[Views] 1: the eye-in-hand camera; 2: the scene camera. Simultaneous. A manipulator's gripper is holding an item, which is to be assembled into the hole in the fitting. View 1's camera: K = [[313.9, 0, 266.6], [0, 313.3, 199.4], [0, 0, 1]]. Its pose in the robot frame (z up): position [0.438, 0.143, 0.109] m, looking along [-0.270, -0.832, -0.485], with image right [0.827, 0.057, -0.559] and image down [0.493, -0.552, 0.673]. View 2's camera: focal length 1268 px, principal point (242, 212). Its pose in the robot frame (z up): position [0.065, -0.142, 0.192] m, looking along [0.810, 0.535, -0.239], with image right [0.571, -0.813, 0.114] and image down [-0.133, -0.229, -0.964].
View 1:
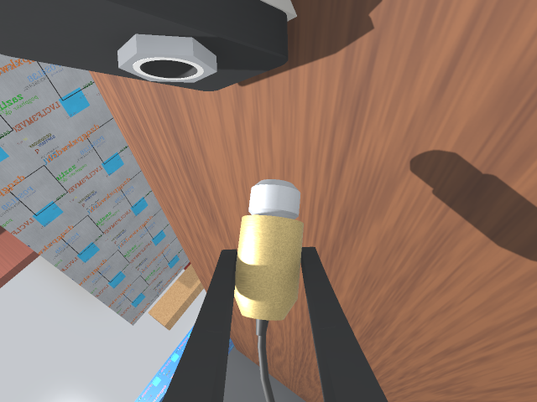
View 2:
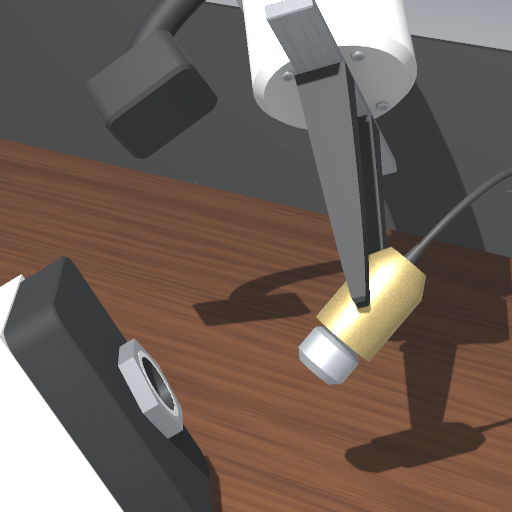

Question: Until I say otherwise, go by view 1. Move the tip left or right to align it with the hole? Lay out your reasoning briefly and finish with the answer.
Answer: Tip at (276, 184), hole at (169, 69)
Gap along the axis ≈ 40.7 mm
Pushed straight in, it lands at (273, 72)
Its miss has a component of 103.7 px right
Scale that way ≈ 2.85 px/mm
Offset = 103.7 / 2.85 = 36.4 mm
So: left
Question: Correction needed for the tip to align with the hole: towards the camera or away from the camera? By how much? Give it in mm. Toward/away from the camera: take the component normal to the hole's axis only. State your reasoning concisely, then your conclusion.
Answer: View 1: tip at (276, 184), hole at (169, 69)
View 2: tip at (314, 371), hole at (158, 383)
Let g be the gap along the axis, d the offset away from view 1's camera, and s the offset to the right in view 1
s ≈ 36.3 mm
In view 1 it looks 37.6 mm out along the axis: 0.95 g + 0.3 d - 0.05 s = 37.6
In view 2 it looks 22.6 mm across the axis (down is positive): 0.81 d + 0.58 s = 22.6
Solving: g = 40.9 mm, d = 1.9 mm
So: towards, 1.9 mm
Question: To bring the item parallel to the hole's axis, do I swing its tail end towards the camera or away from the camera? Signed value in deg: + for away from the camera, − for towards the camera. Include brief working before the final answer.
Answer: If it were straight, the item would be seen about 92° from end-on
It's seen about 75° from end-on
Its tail end leans 92 - 75 = 17° towards the camera, so its tip points away from the camera
So: 17
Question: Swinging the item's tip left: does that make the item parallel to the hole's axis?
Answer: yes
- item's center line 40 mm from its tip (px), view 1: (265, 294)
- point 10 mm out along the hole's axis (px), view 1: (171, 99)
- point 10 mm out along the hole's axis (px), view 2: (186, 367)
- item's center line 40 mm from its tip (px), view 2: (394, 278)
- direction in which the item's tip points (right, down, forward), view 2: [-0.65, 0.76, 0.03]
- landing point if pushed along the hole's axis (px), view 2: (208, 434)
